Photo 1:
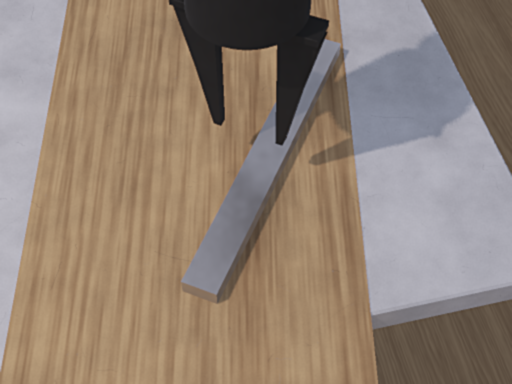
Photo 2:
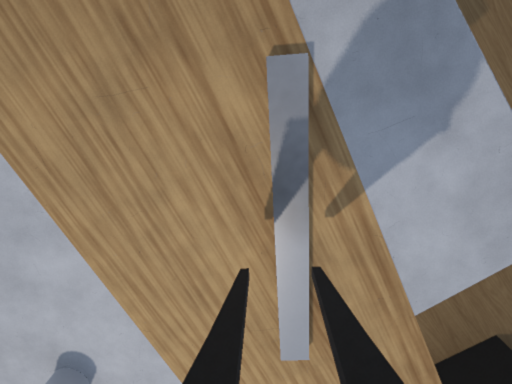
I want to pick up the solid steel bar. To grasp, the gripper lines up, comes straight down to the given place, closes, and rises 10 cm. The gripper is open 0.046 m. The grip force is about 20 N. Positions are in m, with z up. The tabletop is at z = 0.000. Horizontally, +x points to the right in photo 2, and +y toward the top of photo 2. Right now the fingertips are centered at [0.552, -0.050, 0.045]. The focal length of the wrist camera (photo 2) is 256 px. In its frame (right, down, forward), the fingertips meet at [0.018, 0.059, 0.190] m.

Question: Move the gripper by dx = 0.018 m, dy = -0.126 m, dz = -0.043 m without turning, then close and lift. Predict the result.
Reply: It swings in the fingers, since they grip too far from its center of mass.

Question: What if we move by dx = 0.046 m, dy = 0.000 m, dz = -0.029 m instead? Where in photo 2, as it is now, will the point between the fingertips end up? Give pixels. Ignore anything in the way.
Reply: [333, 251]

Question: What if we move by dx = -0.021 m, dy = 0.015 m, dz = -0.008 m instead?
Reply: [252, 247]

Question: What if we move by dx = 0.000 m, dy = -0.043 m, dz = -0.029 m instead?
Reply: [277, 292]

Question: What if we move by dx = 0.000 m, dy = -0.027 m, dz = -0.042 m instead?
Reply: [276, 269]
